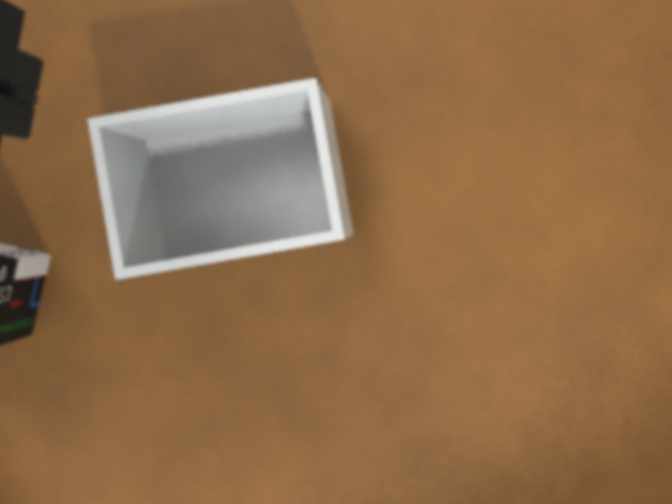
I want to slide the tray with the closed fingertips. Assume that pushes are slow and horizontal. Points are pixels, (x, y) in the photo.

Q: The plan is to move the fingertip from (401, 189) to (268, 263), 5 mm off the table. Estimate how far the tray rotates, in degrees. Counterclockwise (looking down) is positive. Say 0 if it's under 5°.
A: -38
